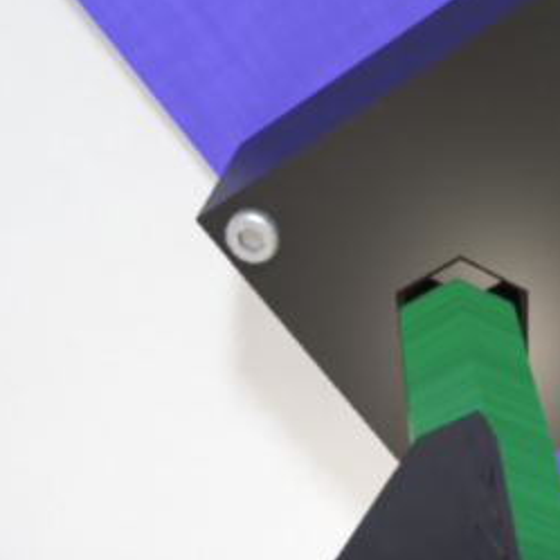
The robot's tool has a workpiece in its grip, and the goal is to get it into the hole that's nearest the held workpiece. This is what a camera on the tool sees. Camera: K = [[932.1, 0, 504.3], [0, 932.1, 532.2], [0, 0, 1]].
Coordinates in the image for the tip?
(456, 335)
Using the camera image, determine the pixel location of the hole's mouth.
(463, 325)
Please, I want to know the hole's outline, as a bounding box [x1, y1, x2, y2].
[403, 267, 521, 379]
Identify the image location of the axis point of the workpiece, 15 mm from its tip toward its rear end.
(468, 398)
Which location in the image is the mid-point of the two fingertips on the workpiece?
(504, 504)
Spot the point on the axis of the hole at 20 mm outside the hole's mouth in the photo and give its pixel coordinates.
(458, 404)
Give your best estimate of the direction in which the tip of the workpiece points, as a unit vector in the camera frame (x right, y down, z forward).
[-0.14, -0.70, 0.70]
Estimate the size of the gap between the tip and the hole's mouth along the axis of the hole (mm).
1.5 mm
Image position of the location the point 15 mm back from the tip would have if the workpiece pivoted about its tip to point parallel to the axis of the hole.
(452, 393)
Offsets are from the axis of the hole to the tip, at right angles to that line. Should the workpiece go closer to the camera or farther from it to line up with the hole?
Closer
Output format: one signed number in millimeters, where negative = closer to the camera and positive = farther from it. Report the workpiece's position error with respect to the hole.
0.8
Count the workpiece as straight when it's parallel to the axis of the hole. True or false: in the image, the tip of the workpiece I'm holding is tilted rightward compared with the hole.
False
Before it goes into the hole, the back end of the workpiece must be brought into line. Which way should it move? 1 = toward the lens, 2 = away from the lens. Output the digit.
1
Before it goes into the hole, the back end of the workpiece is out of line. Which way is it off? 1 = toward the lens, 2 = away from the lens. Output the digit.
2
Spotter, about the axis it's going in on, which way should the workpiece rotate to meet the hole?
Counterclockwise
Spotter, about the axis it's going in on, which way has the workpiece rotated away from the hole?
Clockwise
